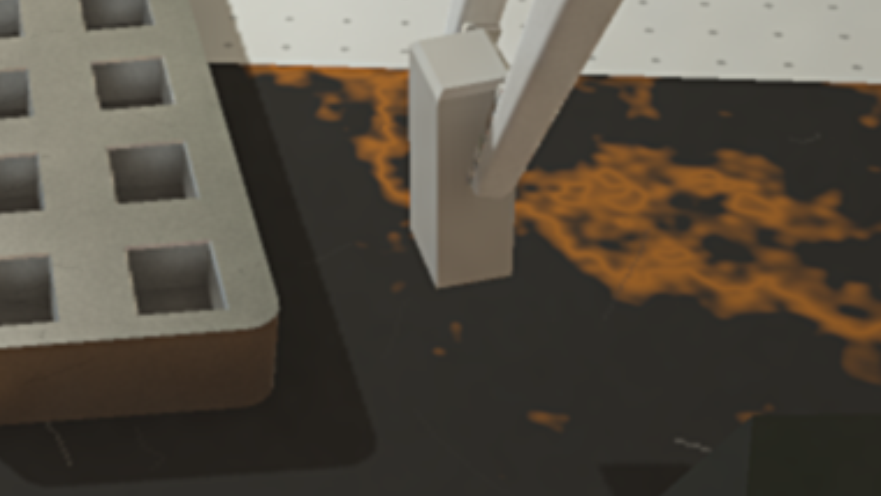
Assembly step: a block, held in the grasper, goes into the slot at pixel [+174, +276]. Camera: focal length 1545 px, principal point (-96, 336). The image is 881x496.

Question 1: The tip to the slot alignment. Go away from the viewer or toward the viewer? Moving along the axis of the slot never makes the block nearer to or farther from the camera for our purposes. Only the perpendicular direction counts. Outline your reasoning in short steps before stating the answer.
Tip at (459, 256), slot at (174, 276)
Gap along the axis ≈ 11.0 mm
Pushed straight in, it lands at (450, 312)
Its miss has a component of 14.5 px toward the viewer
Scale that way ≈ 3.91 px/mm
Offset = 14.5 / 3.91 = 3.7 mm
=> away

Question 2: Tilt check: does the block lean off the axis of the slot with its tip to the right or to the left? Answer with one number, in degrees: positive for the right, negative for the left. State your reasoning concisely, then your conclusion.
Tip at (459, 256)
30 mm back along its center line: (462, 89)
If it were straight, that would be at (488, 83)
The difference has a component of 25.4 px to the left
At about 7.64 px/mm, that's 25.4 / 7.64 = 3.3 mm
Its upper end leans asin(3.3 / 30) = 6° that way, so its tip points to the right
=> 6

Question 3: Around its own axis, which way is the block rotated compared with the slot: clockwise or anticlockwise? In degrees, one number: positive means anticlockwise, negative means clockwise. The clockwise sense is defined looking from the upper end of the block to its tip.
1

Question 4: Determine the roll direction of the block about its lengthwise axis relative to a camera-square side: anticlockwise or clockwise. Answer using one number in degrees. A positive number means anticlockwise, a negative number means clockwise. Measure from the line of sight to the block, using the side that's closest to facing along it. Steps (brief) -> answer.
Across its tip, its midline runs from (429, 261) to (489, 250)
Square to the camera, that would run from (428, 256) to (490, 256)
So it's rolled about 16° anticlockwise
=> 16

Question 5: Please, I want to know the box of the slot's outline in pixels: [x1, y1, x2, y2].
[126, 241, 225, 313]

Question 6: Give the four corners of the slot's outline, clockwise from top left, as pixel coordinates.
(126, 247), (208, 241), (225, 307), (138, 313)
